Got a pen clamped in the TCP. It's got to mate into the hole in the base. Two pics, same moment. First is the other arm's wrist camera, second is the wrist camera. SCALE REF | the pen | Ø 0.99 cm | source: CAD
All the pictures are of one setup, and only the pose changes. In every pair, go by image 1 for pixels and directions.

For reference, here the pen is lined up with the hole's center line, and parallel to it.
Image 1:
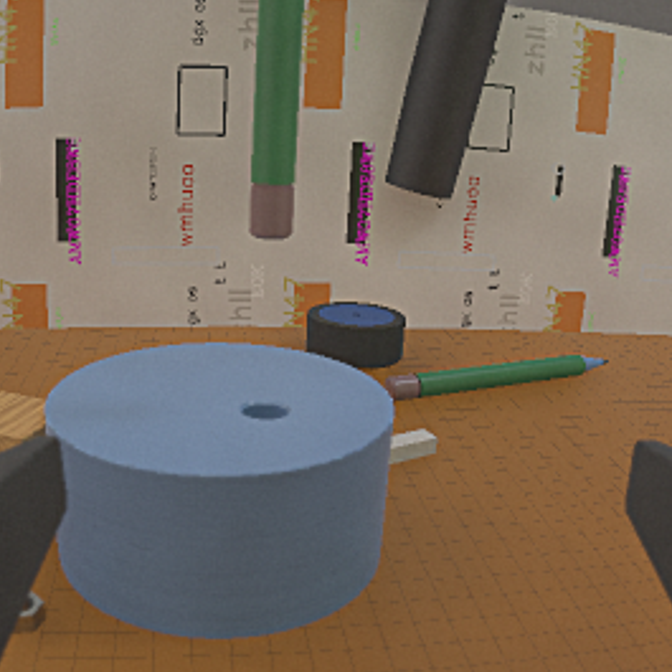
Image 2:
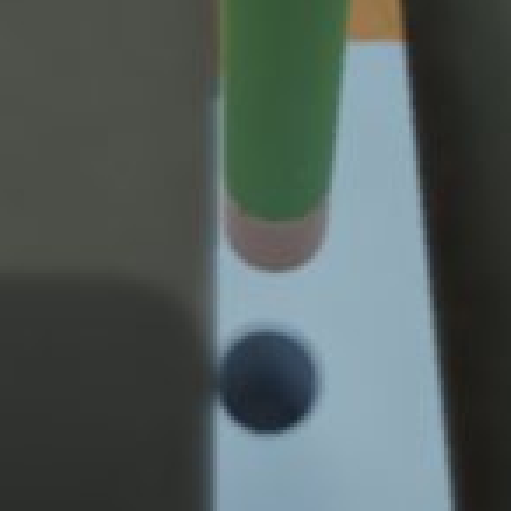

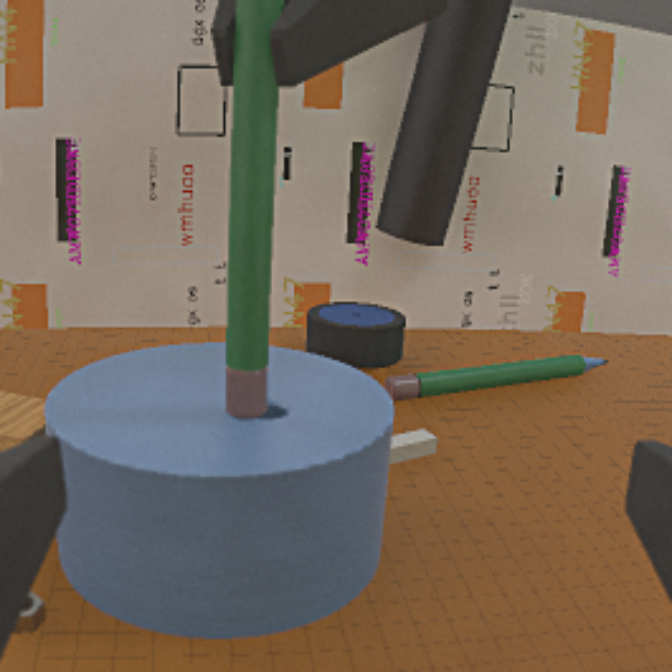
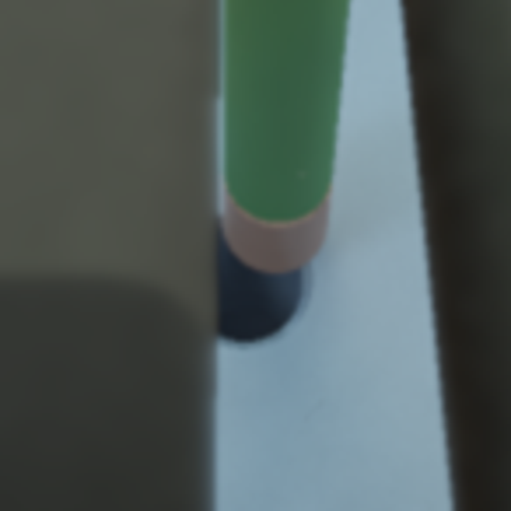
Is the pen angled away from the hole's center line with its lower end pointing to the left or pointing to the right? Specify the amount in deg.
0 degrees
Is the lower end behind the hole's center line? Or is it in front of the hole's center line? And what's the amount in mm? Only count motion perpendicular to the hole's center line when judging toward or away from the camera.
In front, 3.6 mm
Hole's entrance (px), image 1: (265, 409)
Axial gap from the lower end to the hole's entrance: 0.3 mm

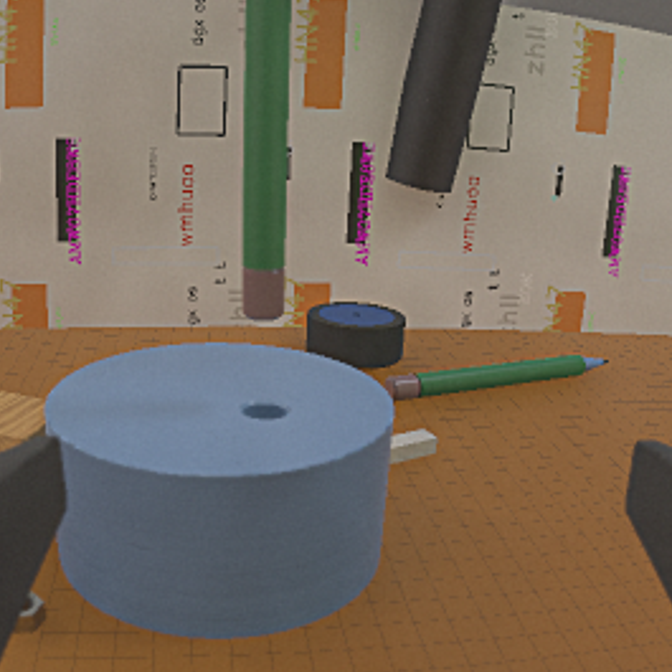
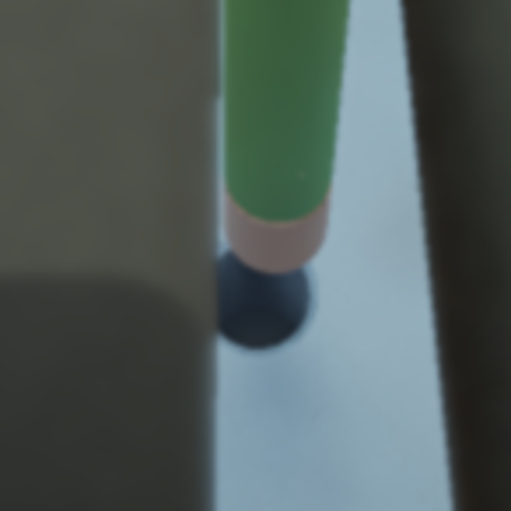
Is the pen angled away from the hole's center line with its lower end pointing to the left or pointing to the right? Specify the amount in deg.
Right, 1 degree
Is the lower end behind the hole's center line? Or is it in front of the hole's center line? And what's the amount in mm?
Behind, 1.6 mm
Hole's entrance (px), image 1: (265, 409)
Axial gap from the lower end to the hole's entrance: 22.9 mm

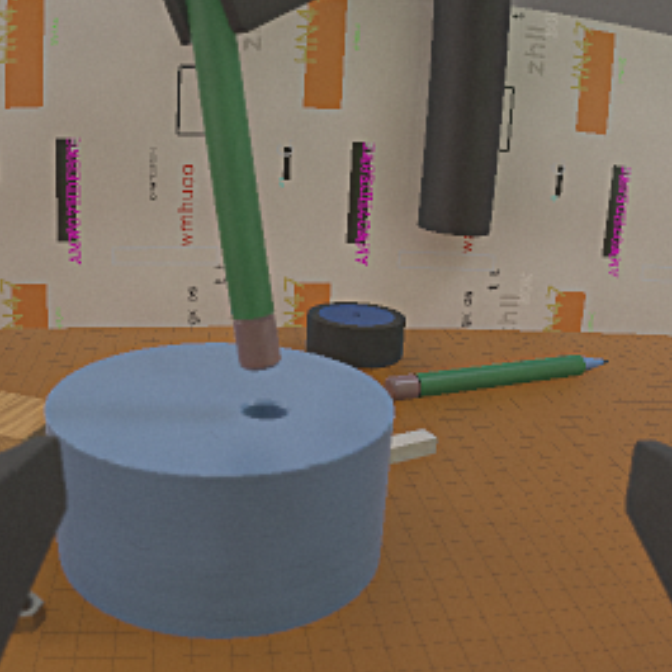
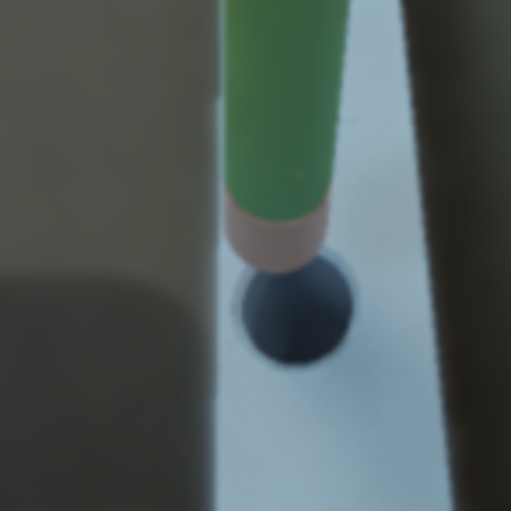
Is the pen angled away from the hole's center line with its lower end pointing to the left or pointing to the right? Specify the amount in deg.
Right, 10 degrees
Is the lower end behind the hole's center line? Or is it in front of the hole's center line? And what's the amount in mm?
In front, 3.0 mm
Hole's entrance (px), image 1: (265, 409)
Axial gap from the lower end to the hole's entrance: 12.1 mm

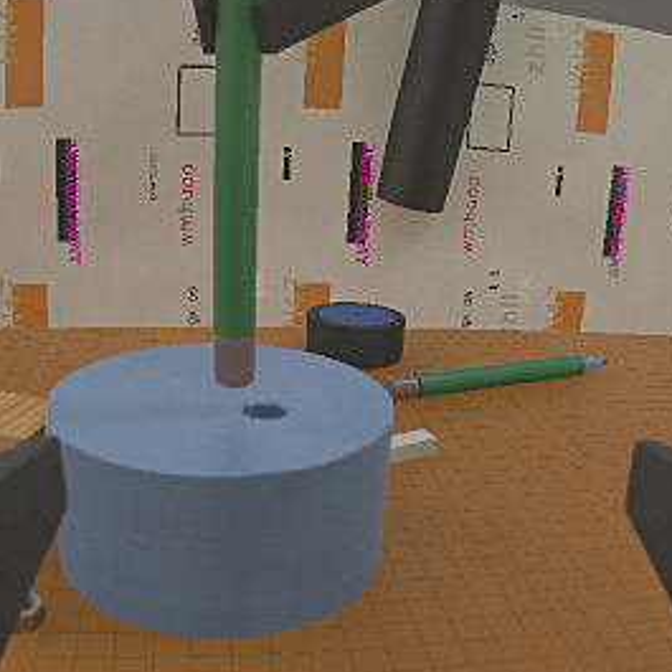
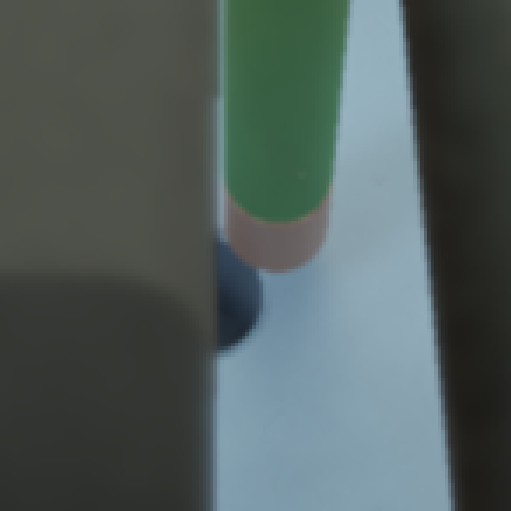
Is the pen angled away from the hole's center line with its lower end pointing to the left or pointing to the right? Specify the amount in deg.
Right, 1 degree
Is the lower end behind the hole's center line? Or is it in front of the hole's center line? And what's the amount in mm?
In front, 1.2 mm
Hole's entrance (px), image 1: (265, 409)
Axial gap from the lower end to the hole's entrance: 7.4 mm

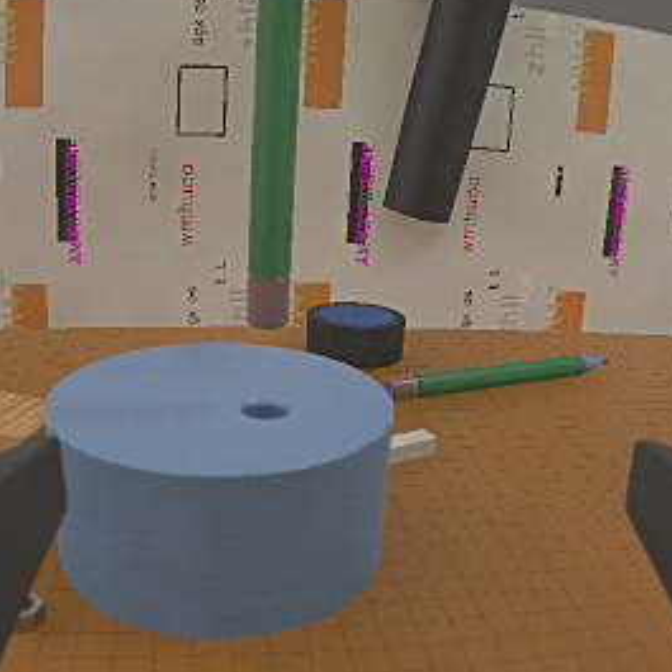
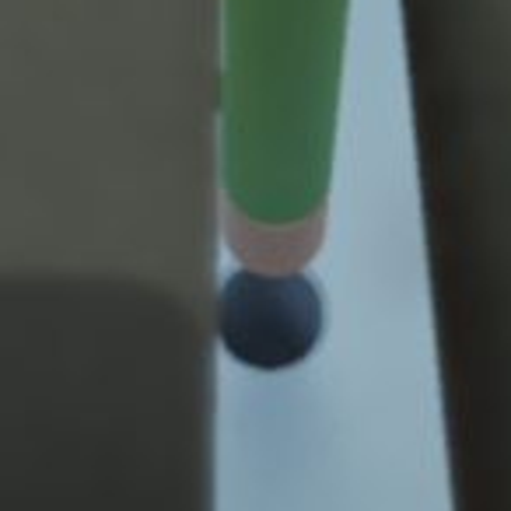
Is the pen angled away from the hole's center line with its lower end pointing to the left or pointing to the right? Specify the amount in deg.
0 degrees
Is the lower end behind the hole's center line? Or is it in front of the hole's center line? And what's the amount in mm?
0.0 mm
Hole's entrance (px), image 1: (265, 409)
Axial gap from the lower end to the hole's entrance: 21.3 mm
